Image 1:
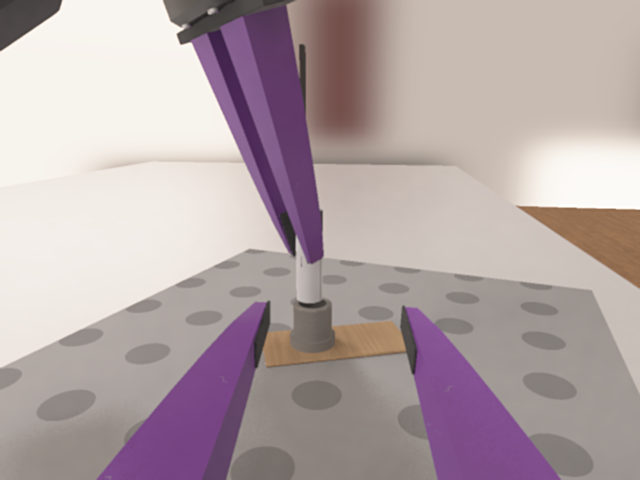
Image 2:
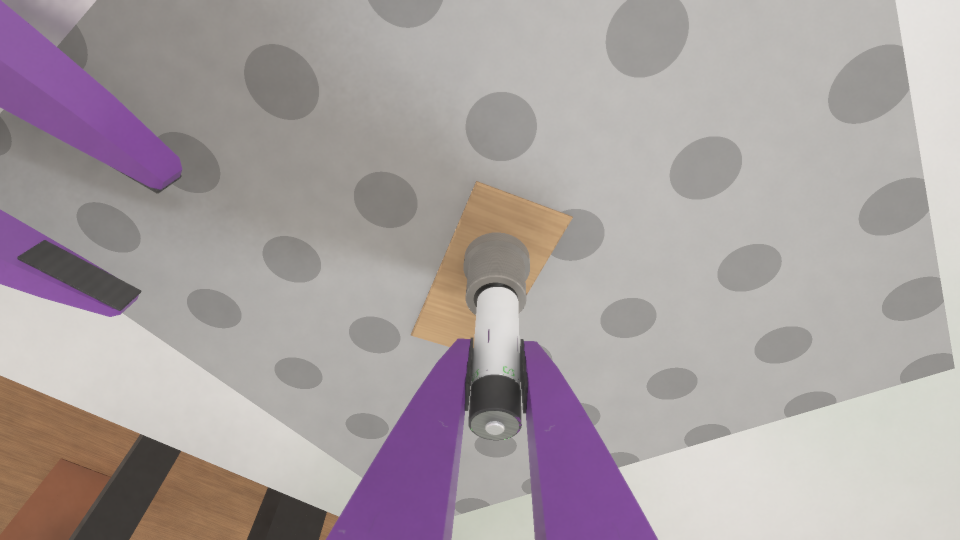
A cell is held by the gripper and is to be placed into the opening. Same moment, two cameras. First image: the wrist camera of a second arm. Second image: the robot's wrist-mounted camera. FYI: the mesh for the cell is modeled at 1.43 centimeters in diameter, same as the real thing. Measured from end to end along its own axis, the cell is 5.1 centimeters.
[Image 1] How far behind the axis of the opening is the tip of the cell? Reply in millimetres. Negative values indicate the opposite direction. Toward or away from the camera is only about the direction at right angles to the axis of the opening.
-0.2
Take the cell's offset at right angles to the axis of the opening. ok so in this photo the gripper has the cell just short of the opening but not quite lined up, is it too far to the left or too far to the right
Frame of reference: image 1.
too far to the left
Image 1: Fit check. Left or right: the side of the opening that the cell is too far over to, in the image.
Left
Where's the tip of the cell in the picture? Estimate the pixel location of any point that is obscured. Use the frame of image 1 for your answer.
(309, 298)
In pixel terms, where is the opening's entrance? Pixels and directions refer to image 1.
(312, 302)
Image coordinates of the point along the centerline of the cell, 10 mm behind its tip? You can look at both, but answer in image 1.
(309, 281)
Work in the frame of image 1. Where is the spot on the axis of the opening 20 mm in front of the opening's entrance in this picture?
(312, 268)
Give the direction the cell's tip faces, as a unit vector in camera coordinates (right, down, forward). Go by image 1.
[0.00, 0.97, 0.25]
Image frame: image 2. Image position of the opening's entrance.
(495, 299)
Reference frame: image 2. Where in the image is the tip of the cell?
(497, 302)
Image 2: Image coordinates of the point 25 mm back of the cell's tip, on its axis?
(496, 355)
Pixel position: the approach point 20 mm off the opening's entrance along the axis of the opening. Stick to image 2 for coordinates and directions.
(494, 340)
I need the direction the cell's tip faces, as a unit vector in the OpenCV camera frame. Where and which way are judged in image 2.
[0.04, -0.61, 0.79]
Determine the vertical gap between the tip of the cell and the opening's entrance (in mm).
2.6
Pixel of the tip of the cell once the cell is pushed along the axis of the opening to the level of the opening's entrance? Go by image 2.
(497, 297)
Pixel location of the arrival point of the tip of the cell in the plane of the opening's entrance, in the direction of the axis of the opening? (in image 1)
(309, 303)
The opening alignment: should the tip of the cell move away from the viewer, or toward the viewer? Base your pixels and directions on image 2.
away
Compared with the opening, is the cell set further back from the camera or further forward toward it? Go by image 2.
Further forward
